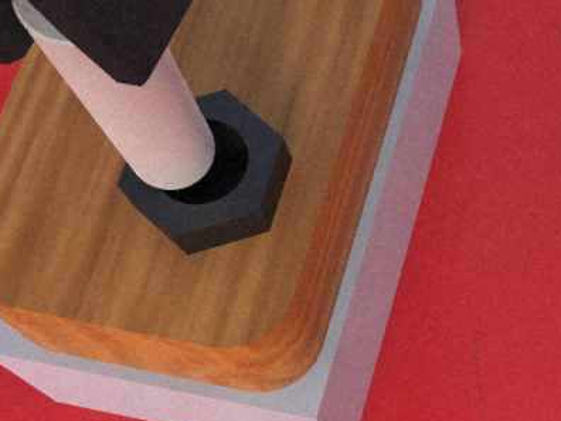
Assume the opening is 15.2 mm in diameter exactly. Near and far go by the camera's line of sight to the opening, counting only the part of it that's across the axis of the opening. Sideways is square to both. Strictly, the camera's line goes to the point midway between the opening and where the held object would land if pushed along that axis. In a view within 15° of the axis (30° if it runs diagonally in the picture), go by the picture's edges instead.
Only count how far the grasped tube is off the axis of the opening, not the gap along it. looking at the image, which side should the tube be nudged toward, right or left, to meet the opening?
right
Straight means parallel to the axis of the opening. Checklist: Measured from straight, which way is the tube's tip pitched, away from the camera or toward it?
The tip is pitched 11° away from the camera.
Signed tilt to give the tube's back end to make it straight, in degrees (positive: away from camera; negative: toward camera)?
+11°
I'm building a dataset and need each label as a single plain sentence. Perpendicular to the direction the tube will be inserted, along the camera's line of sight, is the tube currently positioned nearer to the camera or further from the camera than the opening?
It is positioned further from the camera.
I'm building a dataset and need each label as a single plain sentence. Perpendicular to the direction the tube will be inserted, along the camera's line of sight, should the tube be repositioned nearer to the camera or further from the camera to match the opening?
It should be repositioned nearer to the camera.
